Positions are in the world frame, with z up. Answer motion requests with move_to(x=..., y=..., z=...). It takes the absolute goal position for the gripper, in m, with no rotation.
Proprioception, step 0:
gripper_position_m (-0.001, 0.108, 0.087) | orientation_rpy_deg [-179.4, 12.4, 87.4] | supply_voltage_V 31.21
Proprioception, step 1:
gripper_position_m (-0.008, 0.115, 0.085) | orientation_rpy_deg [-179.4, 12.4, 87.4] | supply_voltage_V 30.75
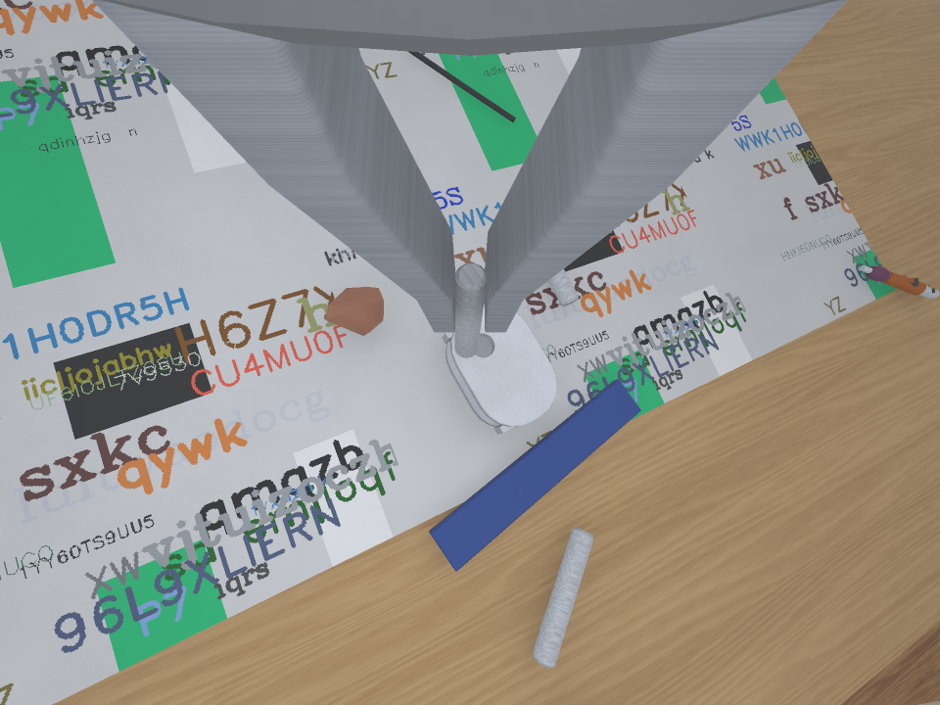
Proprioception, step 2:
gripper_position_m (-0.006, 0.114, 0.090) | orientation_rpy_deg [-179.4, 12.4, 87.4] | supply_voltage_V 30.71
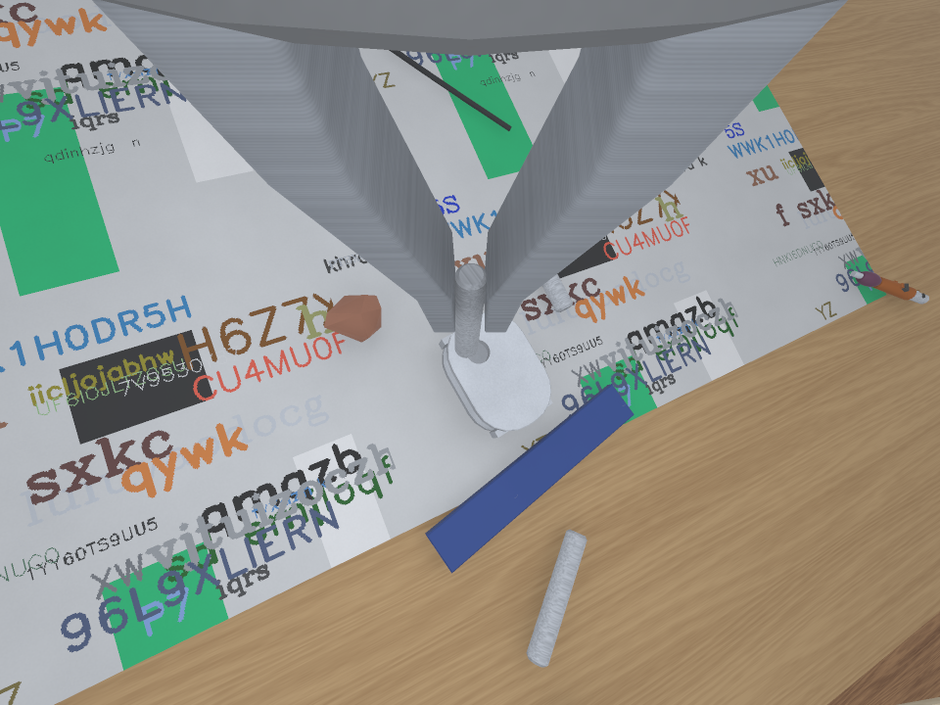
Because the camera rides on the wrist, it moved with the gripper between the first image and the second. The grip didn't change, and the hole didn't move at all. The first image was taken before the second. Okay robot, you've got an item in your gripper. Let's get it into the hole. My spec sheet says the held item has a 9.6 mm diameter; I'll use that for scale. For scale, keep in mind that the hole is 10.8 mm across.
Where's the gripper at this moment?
(-0.006, 0.114, 0.090)
